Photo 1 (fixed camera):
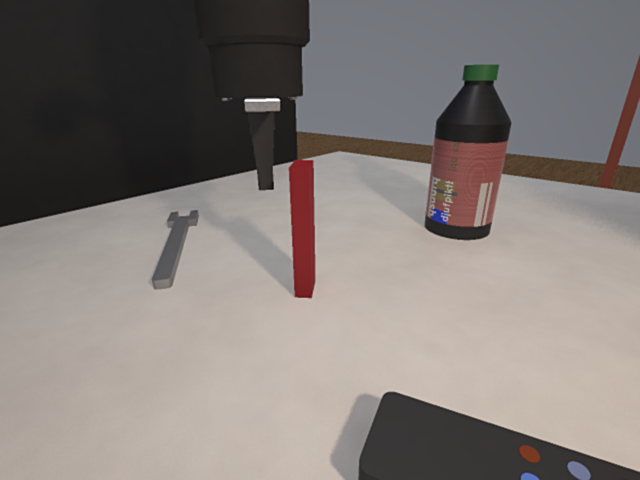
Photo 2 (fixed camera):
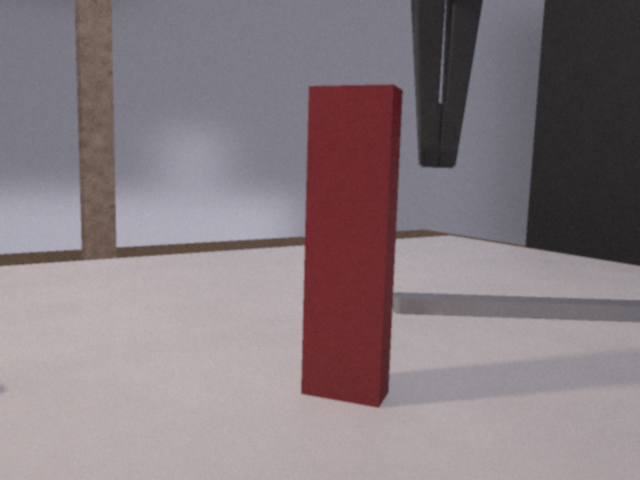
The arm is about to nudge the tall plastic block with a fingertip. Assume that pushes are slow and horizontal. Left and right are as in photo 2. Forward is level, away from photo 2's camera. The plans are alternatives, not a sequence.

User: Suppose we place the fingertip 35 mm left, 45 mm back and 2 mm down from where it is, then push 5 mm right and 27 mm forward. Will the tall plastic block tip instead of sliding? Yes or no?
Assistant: Yes

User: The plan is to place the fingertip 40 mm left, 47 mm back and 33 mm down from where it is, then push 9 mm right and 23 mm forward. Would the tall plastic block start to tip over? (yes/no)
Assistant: yes

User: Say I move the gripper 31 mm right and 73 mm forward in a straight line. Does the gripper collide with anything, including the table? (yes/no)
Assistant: no

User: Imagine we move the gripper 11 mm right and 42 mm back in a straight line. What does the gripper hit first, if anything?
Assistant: Nothing
